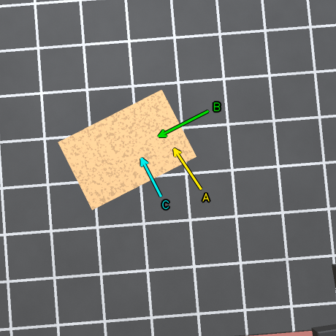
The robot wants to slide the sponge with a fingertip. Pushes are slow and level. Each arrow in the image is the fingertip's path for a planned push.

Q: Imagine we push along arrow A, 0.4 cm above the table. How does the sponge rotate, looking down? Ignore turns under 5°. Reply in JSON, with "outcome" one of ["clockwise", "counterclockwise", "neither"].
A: {"outcome": "counterclockwise"}
